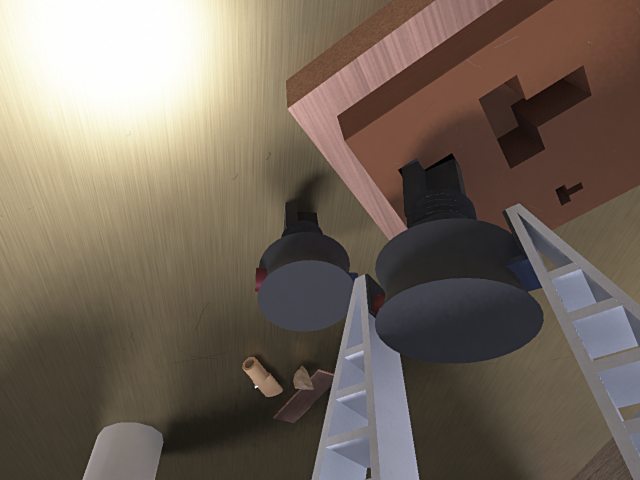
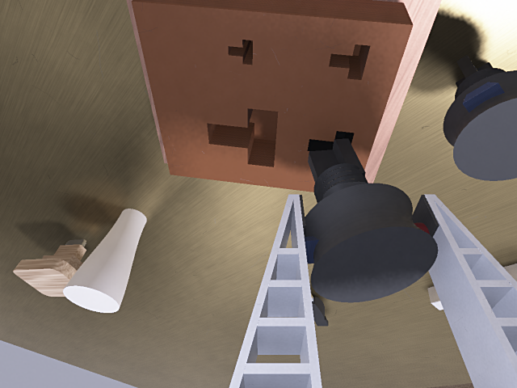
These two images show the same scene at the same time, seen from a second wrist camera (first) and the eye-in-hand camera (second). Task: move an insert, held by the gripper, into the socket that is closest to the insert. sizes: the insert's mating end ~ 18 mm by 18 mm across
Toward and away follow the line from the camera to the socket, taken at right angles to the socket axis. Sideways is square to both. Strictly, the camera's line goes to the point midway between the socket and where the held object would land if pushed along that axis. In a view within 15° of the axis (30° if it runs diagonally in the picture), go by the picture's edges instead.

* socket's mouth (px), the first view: (432, 174)
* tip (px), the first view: (434, 173)
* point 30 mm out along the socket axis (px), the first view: (459, 218)
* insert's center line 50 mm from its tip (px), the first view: (449, 281)
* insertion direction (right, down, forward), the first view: [-0.09, -0.61, 0.79]
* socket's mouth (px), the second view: (328, 147)
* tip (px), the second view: (326, 154)
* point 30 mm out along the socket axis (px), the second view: (328, 191)
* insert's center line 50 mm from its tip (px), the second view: (359, 234)
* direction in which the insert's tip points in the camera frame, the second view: [-0.11, -0.69, 0.72]
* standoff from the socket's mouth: 3.2 mm
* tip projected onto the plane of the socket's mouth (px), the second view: (326, 150)
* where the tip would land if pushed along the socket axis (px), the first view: (432, 169)
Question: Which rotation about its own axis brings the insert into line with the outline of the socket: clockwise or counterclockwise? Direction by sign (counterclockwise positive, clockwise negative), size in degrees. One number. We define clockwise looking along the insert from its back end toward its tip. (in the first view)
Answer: -2
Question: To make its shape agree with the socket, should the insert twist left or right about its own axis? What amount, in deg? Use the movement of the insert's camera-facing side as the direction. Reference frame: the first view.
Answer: right, 2°
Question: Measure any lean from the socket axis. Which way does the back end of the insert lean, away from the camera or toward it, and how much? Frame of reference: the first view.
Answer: Away from the camera, 3 degrees.
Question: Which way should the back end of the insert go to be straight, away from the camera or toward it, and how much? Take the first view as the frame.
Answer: Toward the camera, 3 degrees.
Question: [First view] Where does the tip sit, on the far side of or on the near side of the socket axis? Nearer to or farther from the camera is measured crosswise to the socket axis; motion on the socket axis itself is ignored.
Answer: near side
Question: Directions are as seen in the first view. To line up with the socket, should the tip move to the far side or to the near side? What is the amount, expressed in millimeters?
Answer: far side, 2.0 mm
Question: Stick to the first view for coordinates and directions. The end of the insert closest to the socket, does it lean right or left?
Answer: It leans right.
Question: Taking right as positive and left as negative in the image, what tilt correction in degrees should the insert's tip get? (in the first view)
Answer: -14°
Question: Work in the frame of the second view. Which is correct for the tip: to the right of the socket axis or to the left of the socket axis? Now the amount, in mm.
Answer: left, 1.2 mm
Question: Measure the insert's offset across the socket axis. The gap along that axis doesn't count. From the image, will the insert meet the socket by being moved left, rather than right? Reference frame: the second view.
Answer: No
